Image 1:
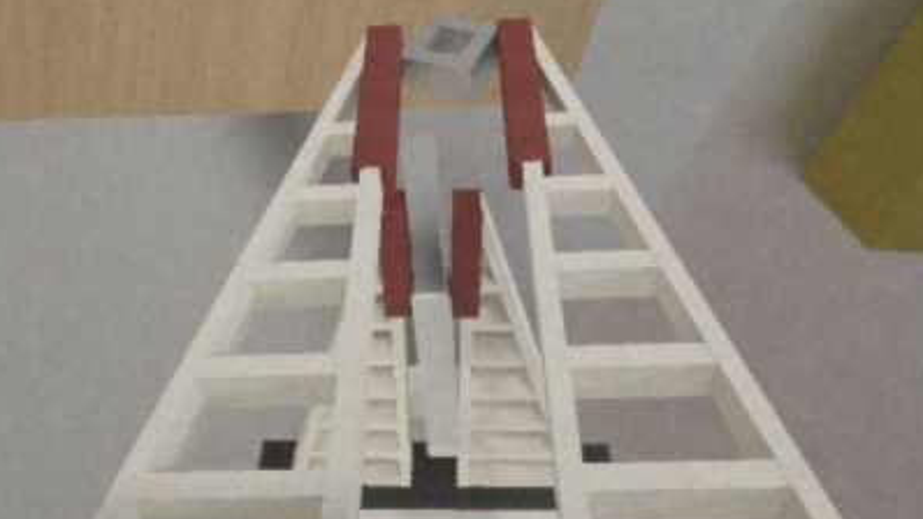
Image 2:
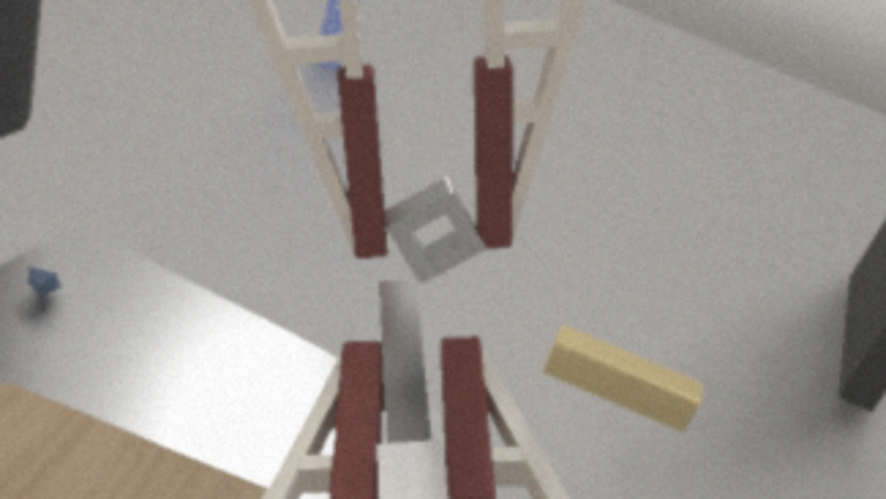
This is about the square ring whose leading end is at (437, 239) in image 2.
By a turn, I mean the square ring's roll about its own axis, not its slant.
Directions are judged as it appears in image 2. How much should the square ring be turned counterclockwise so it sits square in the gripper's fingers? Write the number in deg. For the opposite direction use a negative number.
-25.0
